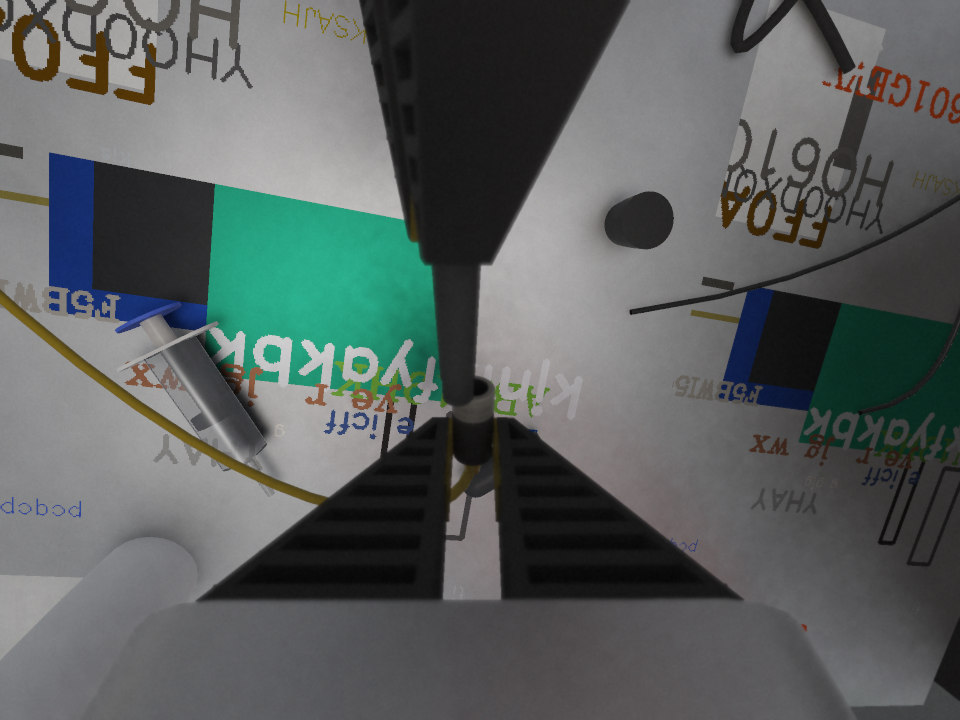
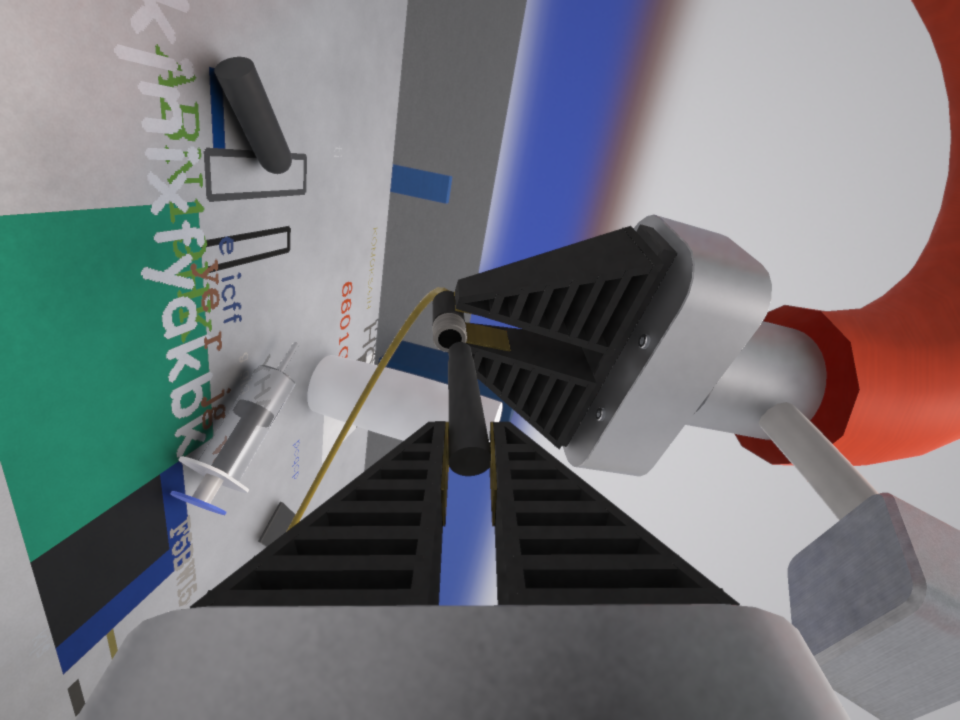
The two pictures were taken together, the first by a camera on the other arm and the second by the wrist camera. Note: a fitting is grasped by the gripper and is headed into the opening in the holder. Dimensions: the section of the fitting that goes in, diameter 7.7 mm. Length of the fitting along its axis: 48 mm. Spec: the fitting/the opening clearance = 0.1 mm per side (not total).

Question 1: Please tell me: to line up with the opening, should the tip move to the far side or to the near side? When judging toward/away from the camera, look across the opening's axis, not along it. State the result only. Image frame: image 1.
Far side

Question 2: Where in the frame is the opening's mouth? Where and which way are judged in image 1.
(473, 387)

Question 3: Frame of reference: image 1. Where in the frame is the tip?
(457, 397)

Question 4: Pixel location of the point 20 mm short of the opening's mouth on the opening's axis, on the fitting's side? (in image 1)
(474, 318)

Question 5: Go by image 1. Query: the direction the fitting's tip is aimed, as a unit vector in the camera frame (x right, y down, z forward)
[-0.02, 0.84, 0.55]

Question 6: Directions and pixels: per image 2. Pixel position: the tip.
(459, 350)

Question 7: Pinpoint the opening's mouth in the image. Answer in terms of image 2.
(449, 339)

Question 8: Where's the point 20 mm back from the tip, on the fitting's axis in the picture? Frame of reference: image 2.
(463, 389)

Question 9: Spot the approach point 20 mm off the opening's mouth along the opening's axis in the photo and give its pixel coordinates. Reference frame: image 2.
(452, 377)

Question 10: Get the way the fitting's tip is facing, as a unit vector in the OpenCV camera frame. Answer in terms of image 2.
[-0.09, -0.60, 0.79]

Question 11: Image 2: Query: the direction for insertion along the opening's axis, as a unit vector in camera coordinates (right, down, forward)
[-0.09, -0.60, 0.79]

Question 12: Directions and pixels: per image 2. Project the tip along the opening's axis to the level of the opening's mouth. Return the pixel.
(459, 350)

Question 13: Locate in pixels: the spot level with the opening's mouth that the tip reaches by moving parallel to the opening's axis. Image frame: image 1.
(457, 397)
